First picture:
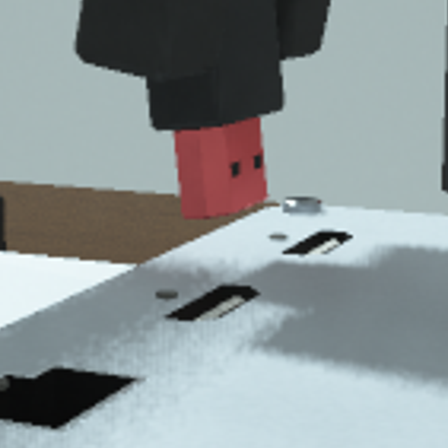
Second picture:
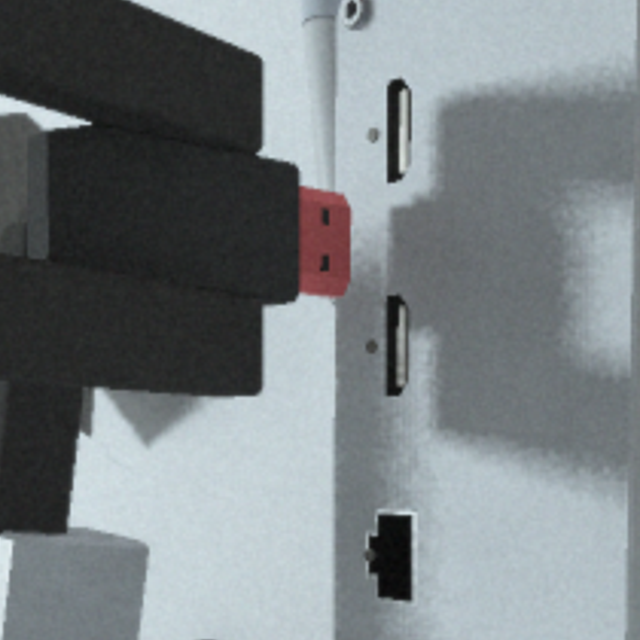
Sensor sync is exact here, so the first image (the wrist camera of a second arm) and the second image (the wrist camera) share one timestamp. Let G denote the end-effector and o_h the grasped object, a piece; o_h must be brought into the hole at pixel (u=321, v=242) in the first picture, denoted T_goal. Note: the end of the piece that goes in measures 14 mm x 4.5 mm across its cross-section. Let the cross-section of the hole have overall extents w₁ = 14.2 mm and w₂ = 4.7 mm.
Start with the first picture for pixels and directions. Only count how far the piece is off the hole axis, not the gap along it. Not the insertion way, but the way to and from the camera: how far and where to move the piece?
14.0 mm farther from the camera
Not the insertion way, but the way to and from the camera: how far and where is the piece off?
14.0 mm too close to the camera
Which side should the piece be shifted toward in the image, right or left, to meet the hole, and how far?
Right, 9.7 mm
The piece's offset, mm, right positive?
-9.7 mm
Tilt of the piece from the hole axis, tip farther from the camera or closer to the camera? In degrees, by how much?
Closer, 3 deg
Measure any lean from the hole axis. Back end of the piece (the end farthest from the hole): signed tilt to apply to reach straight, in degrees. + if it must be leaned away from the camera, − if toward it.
-3°
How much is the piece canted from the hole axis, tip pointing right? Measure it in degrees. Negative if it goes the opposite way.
7
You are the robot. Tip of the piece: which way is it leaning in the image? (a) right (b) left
a
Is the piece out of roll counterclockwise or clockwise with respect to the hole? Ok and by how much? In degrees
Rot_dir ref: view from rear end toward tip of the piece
0 deg
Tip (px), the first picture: (230, 208)
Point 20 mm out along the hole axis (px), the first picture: (324, 65)
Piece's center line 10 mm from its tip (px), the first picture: (220, 110)
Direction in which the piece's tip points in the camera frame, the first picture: [0.11, 0.99, 0.09]
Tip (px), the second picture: (343, 245)
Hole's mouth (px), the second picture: (399, 129)
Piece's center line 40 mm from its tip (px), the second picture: (48, 199)
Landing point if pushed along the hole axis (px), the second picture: (377, 252)
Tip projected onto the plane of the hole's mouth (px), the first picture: (230, 268)
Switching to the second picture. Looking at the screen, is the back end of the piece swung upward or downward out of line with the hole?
downward
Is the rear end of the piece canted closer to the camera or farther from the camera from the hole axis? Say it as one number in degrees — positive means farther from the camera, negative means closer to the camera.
7
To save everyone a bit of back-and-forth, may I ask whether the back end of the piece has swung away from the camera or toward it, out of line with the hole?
Away
